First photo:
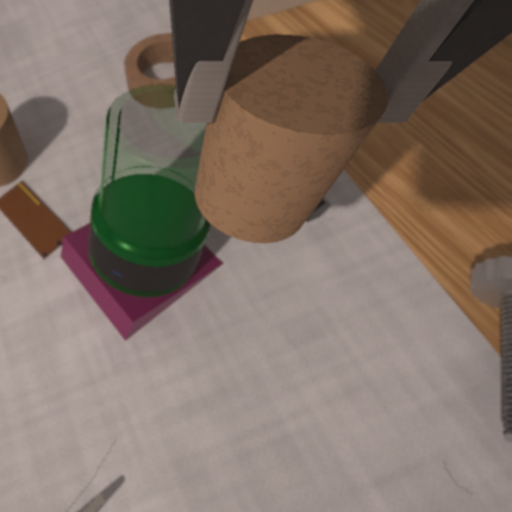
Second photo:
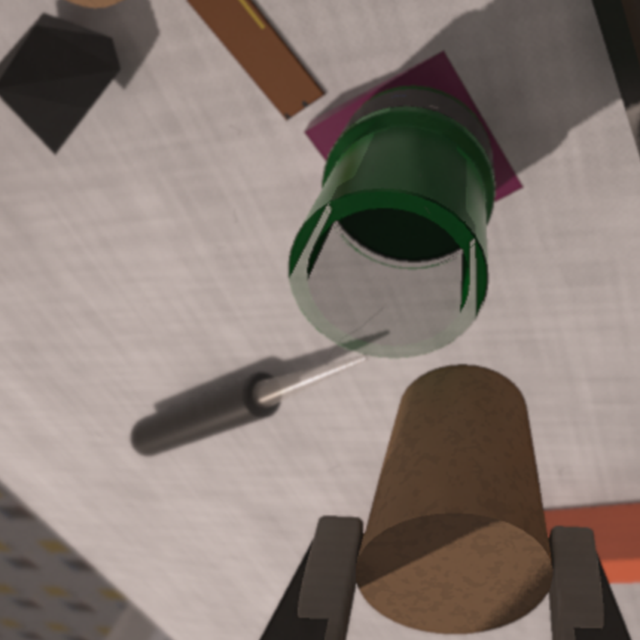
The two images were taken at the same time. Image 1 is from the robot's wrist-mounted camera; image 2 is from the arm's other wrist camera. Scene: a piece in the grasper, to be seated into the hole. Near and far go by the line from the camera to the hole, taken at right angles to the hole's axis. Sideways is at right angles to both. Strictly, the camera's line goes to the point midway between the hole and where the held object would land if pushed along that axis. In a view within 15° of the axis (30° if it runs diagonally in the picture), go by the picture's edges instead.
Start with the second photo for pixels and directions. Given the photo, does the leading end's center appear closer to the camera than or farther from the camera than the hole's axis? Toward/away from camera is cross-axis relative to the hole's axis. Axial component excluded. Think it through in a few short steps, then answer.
The second photo: leading end at [463, 414], hole at [389, 280]
The first photo: leading end at [250, 198], hole at [170, 122]
Let g be the gap along the axis, d the offset away from the second photo's camera, and s the offset to the right in the second photo
s ≈ 16.0 mm
In the second photo it looks 22.5 mm out along the axis: 0.54 g + 0.84 d - 0.12 s = 22.5
In the first photo it looks -13.7 mm out along the axis: 0.78 g - 0.61 d + 0.13 s = -13.7
Solving: g = 1.7 mm, d = 28.0 mm
Answer: farther
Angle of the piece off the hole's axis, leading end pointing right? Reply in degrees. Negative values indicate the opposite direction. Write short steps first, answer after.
Leading end at [463, 414]
30 mm back along its center line: [455, 559]
If it were straight, that would be at [460, 557]
The difference has a component of 5.0 px left
At about 6.59 px/mm, that's 5.0 / 6.59 = 0.8 mm
Its tail end leans asin(0.8 / 30) = 2° that way, so its leading end points right
Answer: 2
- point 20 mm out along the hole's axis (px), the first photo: [184, 57]
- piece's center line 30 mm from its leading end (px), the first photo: [294, 92]
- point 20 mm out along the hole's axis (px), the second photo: [372, 353]
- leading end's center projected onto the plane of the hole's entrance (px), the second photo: [463, 407]
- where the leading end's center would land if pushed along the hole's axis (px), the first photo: [247, 203]
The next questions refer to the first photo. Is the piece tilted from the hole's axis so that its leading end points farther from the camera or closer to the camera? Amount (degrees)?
farther, 1 deg
